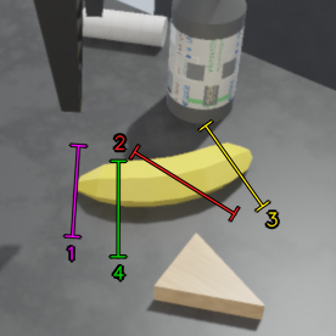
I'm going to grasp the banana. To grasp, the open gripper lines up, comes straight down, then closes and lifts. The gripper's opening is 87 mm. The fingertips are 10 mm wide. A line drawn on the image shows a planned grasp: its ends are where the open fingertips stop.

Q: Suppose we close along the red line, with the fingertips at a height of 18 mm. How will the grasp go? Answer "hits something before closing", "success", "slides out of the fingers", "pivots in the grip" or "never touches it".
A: slides out of the fingers
